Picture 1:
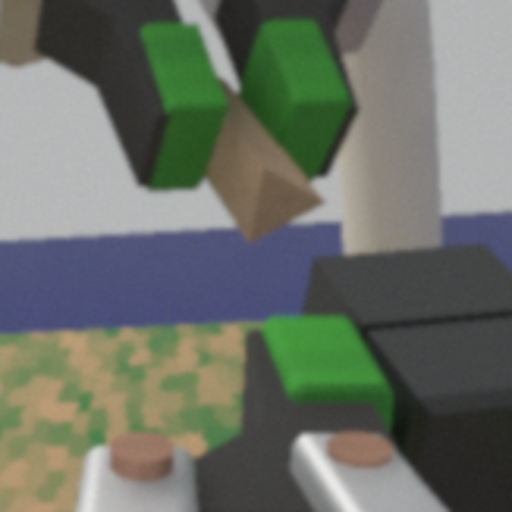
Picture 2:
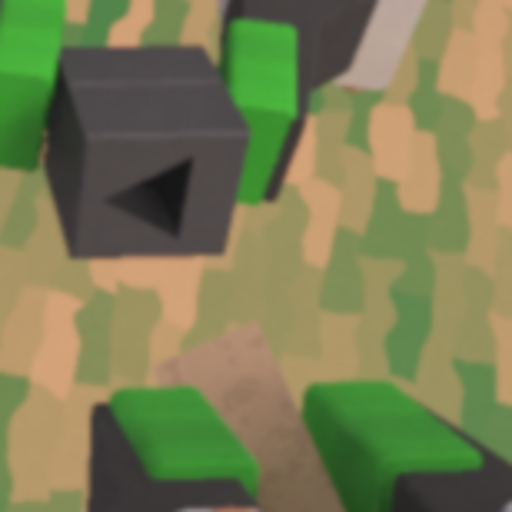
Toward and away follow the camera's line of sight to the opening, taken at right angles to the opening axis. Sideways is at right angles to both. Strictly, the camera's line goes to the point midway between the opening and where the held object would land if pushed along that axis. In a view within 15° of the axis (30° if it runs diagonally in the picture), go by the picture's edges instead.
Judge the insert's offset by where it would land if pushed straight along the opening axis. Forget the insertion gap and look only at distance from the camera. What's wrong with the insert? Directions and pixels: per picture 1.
Too far from the camera.
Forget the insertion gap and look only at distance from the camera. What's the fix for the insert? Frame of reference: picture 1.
Move it toward the camera.
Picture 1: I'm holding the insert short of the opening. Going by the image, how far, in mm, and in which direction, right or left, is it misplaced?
1.4 mm, left
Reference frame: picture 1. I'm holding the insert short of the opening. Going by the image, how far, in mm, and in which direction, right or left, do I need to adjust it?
1.4 mm, right
